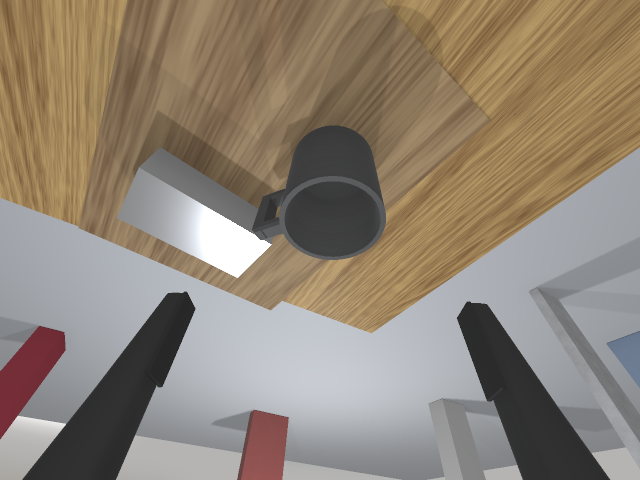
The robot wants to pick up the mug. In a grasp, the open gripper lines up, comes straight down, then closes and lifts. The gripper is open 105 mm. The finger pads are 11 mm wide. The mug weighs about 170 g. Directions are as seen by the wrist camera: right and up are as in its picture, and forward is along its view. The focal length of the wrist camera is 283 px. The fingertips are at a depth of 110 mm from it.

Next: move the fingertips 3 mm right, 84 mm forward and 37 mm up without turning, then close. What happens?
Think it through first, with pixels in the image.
Open fingertips: [251, 221] and [404, 225]
Their height above the table: 73 mm
Way in: clear.
The fingers overlap it by 5 mm from their tips.
Width at the pads: 69 mm
Once gripped, the pads press on it head-on.
Weight: about 170 g
Center of mass: [325, 189], 11 mm horizontally from the middle of where it's gripped
The pads can hold that.
Answer: It's held firmly, and lifts cleanly.
